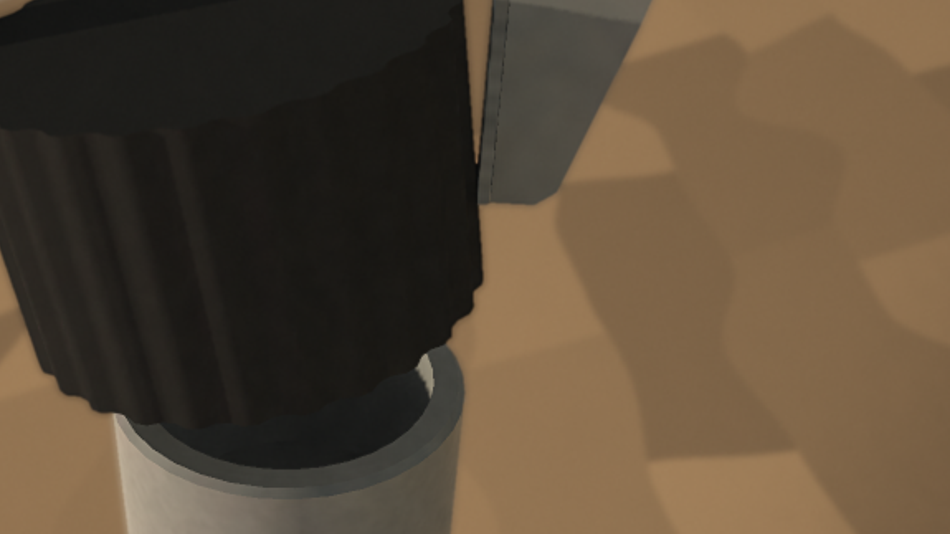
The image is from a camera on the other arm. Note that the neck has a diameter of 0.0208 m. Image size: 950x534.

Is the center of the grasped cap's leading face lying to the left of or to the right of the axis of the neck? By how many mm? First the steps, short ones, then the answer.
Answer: Leading end at (255, 286), neck at (288, 373)
Gap along the axis ≈ 5.8 mm
Pushed straight on, it lands at (257, 370)
Its miss has a component of 30.2 px to the left
Scale that way ≈ 17.01 px/mm
Offset = 30.2 / 17.01 = 1.8 mm
So: left, 1.8 mm

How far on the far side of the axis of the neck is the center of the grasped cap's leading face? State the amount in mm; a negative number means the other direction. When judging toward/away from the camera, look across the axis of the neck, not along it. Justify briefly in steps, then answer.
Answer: Leading end at (255, 286), neck at (288, 373)
Gap along the axis ≈ 5.8 mm
Pushed straight on, it lands at (257, 370)
Its miss has a component of 4.1 px further from the camera
Scale that way ≈ 10.16 px/mm
Offset = 4.1 / 10.16 = 0.4 mm
So: 0.4

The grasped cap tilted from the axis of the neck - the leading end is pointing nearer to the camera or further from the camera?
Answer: nearer

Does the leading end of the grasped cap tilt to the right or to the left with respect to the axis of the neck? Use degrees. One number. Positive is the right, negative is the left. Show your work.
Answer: Leading end at (255, 286)
10 mm back along its center line: (221, 120)
If it were straight, that would be at (250, 120)
The difference has a component of 29.1 px to the left
At about 19.63 px/mm, that's 29.1 / 19.63 = 1.5 mm
Its tail end leans asin(1.5 / 10) = 9° that way, so its leading end points to the right
So: 9
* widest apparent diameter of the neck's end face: 341 px
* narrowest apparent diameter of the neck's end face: 204 px
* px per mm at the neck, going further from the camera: 10.2
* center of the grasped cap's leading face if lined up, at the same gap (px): (287, 289)
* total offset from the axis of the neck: 1.8 mm
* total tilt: 9 degrees
